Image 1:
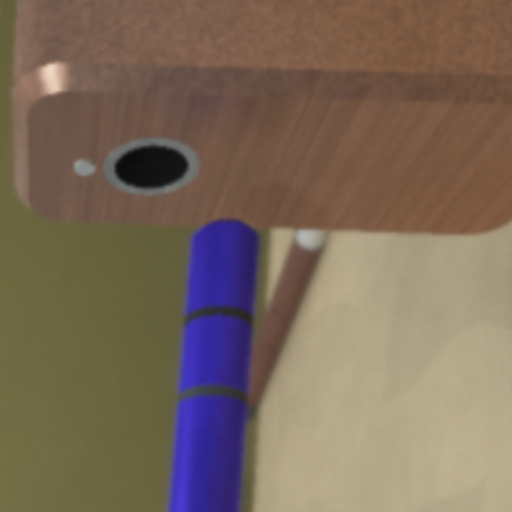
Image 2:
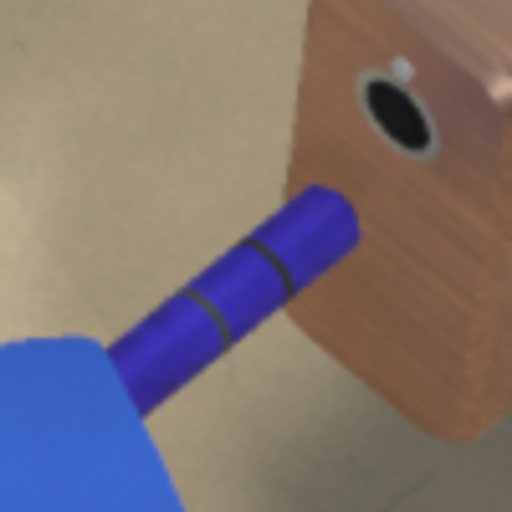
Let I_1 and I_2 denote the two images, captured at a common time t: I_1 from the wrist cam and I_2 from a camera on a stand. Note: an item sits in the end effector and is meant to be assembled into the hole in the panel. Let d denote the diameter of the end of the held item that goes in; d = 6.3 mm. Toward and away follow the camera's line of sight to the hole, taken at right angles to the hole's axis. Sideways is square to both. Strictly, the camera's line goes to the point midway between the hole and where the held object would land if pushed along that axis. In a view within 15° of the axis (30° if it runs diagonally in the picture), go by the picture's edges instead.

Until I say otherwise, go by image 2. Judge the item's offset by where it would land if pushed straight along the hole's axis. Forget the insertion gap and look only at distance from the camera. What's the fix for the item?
Move it toward the camera.
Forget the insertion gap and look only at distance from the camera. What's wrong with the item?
Too far from the camera.
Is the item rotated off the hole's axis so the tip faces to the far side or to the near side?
Far side
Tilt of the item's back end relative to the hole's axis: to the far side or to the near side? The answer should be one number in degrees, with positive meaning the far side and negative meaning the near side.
-3
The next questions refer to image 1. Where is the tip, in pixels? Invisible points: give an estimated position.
(226, 231)
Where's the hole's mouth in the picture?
(151, 167)
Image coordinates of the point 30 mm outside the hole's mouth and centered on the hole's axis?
(138, 472)
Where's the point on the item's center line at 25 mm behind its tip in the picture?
(206, 486)
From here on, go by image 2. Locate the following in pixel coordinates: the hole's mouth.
(397, 114)
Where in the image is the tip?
(338, 211)
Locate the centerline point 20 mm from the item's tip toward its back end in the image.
(173, 344)
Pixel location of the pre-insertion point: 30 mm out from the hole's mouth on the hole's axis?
(140, 321)
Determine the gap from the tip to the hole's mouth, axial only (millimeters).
6.3 mm
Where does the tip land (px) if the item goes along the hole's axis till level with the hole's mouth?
(391, 168)
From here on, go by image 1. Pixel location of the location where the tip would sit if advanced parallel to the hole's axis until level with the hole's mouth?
(228, 169)
